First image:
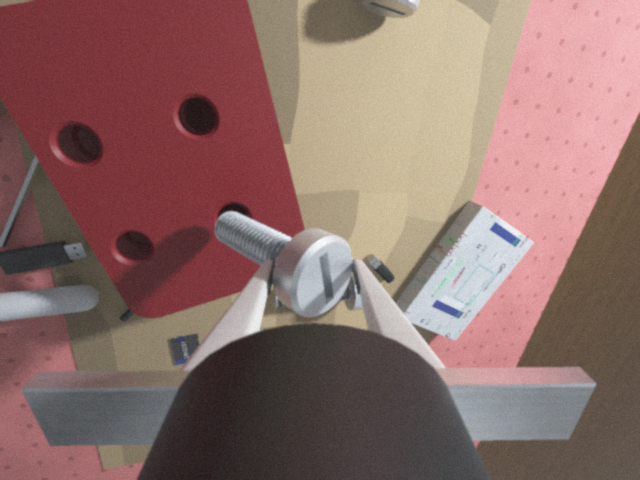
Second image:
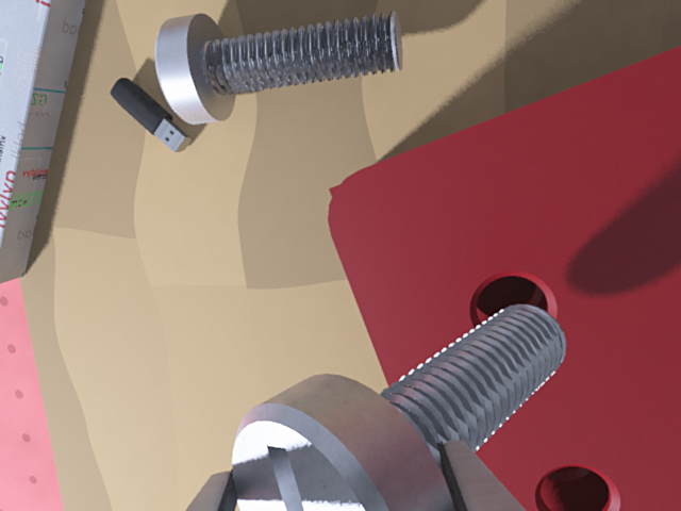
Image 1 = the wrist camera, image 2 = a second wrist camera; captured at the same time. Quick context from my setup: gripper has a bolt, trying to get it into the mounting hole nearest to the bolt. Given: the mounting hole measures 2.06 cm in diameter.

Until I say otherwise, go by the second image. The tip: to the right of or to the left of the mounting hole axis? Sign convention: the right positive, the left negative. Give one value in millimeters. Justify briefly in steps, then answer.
Tip at [529, 338], mounting hole at [512, 311]
Gap along the axis ≈ 17.5 mm
Pushed straight in, it lands at [522, 316]
Its miss has a component of 8.0 px to the right
Scale that way ≈ 3.54 px/mm
Offset = 8.0 / 3.54 = 2.3 mm
Final answer: 2.3

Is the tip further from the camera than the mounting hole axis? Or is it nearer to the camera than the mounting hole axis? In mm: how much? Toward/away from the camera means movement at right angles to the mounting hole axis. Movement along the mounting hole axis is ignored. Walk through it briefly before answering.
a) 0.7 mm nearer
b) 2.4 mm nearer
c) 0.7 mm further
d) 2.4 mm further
The second image: tip at [529, 338], mounting hole at [512, 311]
The first image: tip at [228, 226], mounting hole at [233, 219]
Let g be the gap along the axis, d the offset away from the second image's camera, and s the offset to the right in the second image
s ≈ 2.2 mm
In the second image it looks 7.9 mm out along the axis: 0.32 g + 0.95 d - 0.02 s = 7.9
In the first image it looks 4.3 mm out along the axis: 0.34 g - 0.91 d + 0.24 s = 4.3
Solving: g = 17.6 mm, d = 2.4 mm
Final answer: d

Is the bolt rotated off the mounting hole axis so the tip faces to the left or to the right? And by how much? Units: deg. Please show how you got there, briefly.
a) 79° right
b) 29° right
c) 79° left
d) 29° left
Tip at [529, 338]
50 mm back along its center line: [422, 426]
If it were straight, that would be at [565, 445]
The difference has a component of 135.0 px to the left
At about 5.54 px/mm, that's 135.0 / 5.54 = 24.4 mm
Its rear end leans asin(24.4 / 50) = 29° that way, so its tip points to the right
Final answer: b
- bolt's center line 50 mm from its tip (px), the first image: [280, 254]
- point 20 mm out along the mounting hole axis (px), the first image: [233, 230]
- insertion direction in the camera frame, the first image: [-0.25, -0.40, 0.88]
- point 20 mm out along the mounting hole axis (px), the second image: [519, 335]
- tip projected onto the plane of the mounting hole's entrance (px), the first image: [228, 217]
